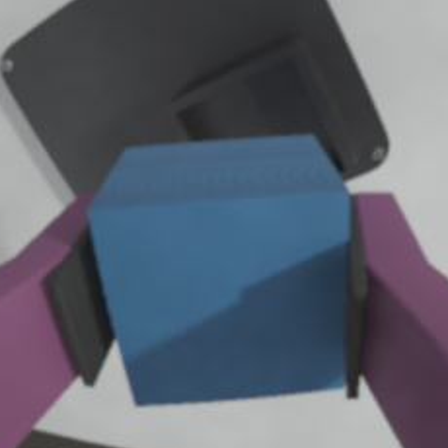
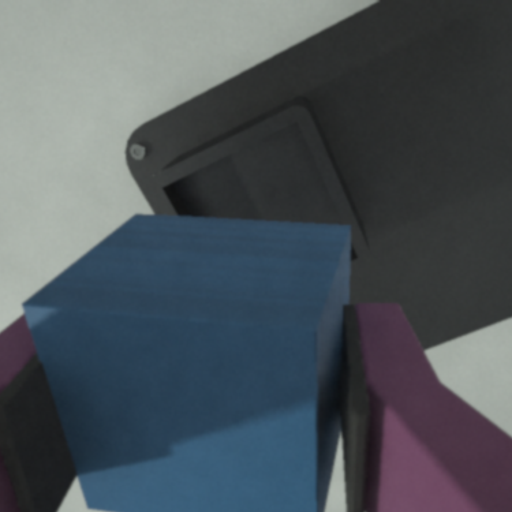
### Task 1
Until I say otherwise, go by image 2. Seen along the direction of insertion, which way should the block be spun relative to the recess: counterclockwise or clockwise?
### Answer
It should be spun counterclockwise.
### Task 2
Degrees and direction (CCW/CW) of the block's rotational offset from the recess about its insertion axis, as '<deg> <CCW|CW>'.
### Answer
25 CW
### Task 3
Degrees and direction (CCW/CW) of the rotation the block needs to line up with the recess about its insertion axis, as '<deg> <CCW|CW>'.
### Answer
25 CCW
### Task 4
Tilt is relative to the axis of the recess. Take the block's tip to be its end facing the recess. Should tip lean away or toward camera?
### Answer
away
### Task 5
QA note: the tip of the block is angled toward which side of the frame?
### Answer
Right
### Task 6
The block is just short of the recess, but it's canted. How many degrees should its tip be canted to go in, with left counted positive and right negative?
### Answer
+8°
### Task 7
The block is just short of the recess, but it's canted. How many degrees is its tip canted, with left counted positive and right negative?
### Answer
-8°
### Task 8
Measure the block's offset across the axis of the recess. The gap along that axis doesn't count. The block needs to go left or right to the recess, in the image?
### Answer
Left
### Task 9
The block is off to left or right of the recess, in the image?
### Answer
Right
